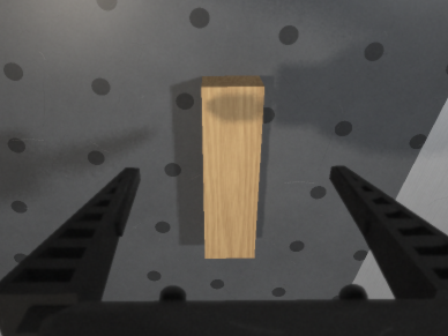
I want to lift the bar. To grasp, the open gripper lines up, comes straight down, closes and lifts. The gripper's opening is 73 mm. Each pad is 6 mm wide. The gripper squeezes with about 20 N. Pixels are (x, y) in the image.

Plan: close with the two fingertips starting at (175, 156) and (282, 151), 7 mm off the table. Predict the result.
It's held firmly, and lifts cleanly.
